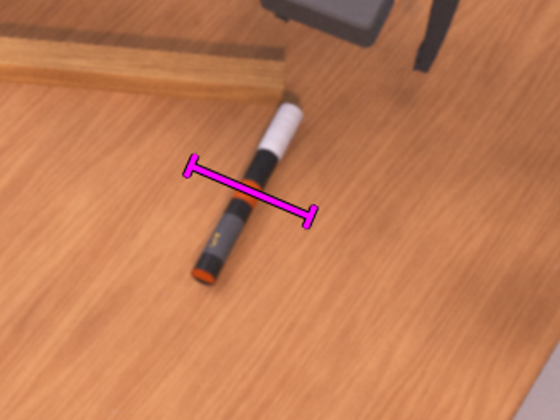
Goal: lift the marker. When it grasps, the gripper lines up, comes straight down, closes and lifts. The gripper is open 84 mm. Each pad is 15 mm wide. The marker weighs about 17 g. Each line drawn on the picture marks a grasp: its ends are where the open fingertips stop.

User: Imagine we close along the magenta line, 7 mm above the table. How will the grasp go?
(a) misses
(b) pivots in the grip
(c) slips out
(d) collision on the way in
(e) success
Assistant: e
